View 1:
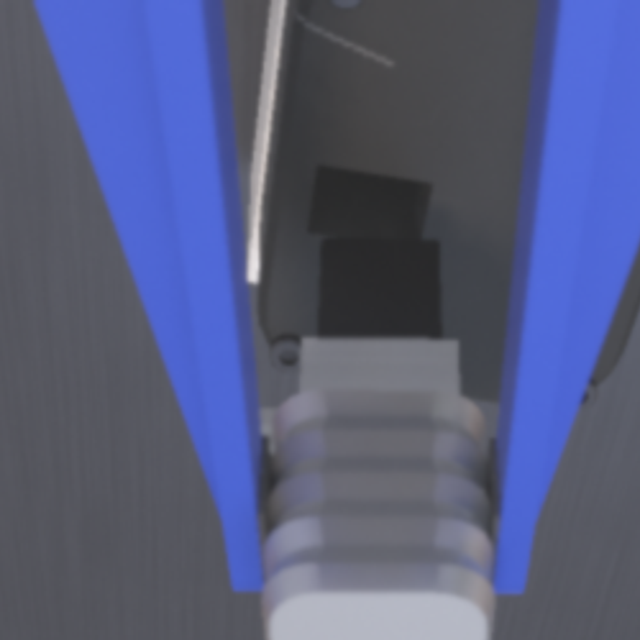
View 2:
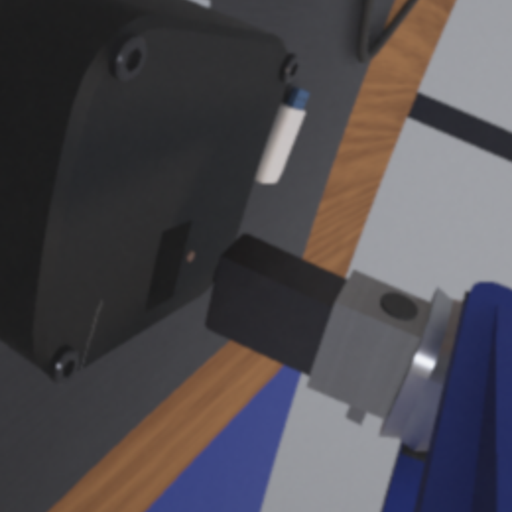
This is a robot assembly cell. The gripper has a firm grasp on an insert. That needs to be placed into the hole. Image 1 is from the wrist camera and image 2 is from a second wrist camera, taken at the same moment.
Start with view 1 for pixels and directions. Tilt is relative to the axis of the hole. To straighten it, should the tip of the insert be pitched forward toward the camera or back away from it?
The tip should be pitched back away from the camera.

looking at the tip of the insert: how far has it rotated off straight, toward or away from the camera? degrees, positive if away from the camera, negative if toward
-5°

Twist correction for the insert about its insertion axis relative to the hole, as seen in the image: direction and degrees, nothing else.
clockwise 10°

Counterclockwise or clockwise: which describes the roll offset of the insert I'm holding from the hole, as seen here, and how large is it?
Counterclockwise, 10°.

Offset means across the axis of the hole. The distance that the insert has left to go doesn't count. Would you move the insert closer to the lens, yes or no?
Yes

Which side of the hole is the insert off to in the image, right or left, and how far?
Right, 0.9 mm

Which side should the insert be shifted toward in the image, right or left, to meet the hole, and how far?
Left, 0.9 mm

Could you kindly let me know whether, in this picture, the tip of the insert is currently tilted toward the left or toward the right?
The tip is tilted toward the right.

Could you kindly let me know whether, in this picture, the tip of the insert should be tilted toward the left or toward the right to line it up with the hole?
The tip should be tilted toward the left.

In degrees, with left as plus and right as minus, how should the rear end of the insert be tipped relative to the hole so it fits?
-3°
